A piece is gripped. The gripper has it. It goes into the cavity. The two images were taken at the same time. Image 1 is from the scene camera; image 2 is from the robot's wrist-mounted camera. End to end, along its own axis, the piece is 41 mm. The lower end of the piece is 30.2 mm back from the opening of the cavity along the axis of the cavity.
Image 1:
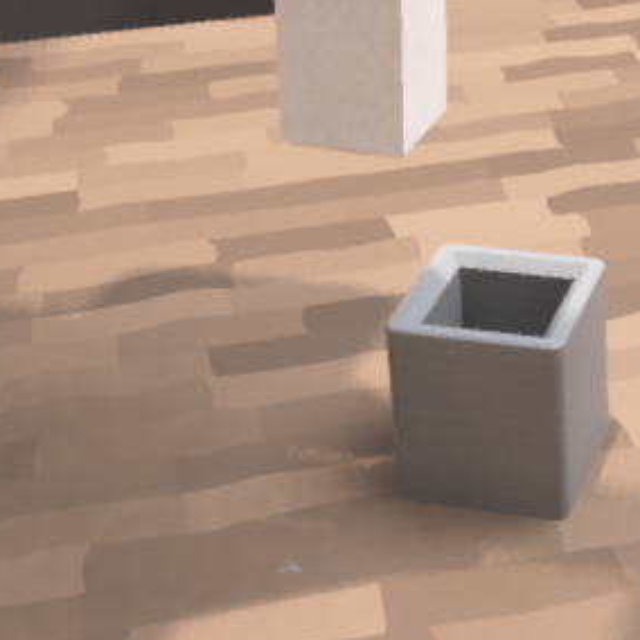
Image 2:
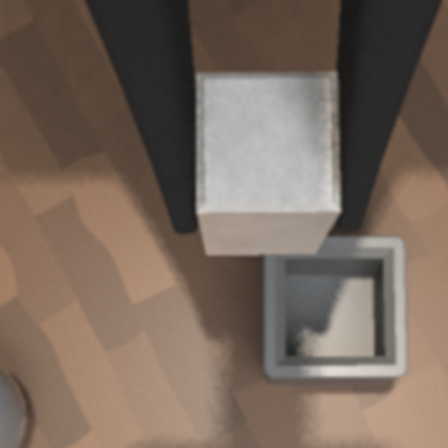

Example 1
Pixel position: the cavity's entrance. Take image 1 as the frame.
(497, 291)

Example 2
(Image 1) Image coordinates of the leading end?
(365, 130)

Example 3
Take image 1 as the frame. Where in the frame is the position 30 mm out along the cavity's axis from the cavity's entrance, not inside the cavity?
(487, 99)

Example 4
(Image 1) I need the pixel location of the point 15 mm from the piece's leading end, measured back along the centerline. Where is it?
(363, 23)

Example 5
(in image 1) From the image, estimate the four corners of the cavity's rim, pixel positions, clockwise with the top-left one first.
(458, 256), (575, 268), (540, 330), (417, 316)

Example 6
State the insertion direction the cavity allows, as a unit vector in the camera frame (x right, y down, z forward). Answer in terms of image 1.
[0.02, 0.92, 0.40]

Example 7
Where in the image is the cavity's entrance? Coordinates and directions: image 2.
(335, 305)

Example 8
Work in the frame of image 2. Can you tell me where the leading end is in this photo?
(260, 202)

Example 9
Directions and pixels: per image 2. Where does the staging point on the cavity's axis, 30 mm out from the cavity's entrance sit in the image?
(347, 282)

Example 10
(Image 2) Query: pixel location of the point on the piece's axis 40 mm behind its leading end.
(267, 142)

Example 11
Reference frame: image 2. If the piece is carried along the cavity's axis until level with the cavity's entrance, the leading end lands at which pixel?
(261, 238)

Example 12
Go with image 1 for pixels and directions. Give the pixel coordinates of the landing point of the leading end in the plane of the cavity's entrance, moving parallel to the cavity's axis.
(382, 329)

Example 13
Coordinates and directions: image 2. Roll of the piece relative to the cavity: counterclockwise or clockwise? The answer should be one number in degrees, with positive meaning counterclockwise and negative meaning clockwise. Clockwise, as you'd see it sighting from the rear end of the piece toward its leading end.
1

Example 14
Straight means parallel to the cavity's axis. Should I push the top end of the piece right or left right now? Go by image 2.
Left

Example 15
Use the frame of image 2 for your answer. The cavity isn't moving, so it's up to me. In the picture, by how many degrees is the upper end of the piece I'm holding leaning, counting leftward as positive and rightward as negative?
-2°

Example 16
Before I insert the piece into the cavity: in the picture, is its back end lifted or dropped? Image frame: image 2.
Dropped

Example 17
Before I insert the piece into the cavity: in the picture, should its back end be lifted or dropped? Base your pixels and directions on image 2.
Lifted

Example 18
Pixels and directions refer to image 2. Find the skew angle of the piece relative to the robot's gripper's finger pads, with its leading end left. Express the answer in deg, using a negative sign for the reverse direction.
2

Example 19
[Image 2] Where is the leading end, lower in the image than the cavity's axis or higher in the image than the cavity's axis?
Higher

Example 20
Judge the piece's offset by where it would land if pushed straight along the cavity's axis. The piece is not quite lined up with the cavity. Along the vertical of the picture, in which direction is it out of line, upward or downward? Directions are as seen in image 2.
Upward

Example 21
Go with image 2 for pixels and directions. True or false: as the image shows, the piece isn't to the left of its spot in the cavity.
False

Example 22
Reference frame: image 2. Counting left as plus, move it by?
-13.3 mm

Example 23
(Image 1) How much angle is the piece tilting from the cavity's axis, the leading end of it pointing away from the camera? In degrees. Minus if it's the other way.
-1

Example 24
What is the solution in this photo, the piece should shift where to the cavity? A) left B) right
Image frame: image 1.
B

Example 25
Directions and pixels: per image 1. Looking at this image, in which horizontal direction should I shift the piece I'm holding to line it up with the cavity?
To the right.
